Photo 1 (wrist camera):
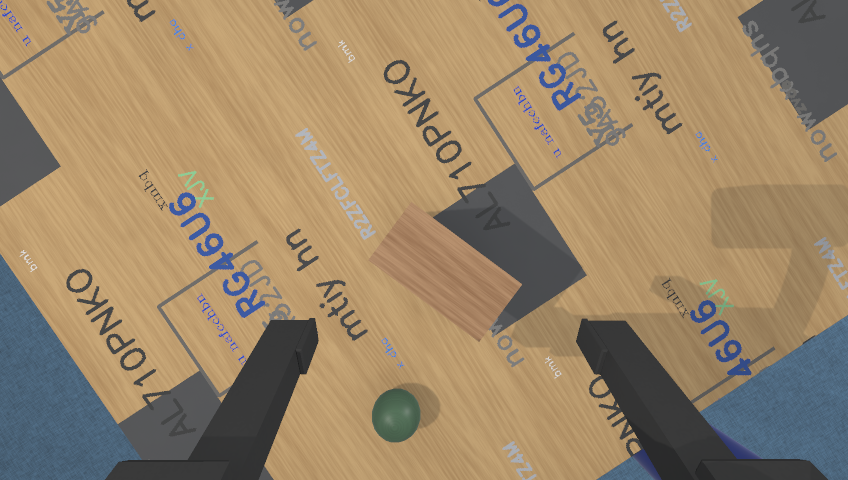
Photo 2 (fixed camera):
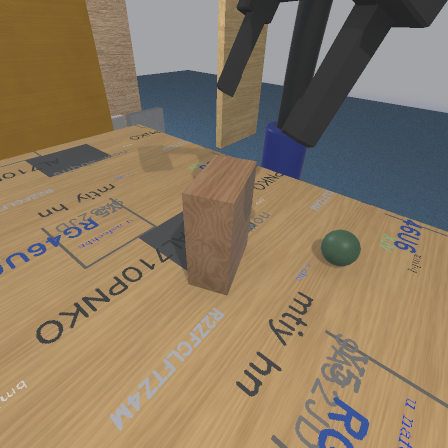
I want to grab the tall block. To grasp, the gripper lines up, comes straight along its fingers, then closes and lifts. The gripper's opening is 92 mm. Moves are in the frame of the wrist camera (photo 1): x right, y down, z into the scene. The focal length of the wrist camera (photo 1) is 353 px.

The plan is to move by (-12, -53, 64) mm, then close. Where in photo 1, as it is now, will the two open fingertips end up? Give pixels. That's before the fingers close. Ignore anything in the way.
(332, 198) and (504, 199)

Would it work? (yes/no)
no
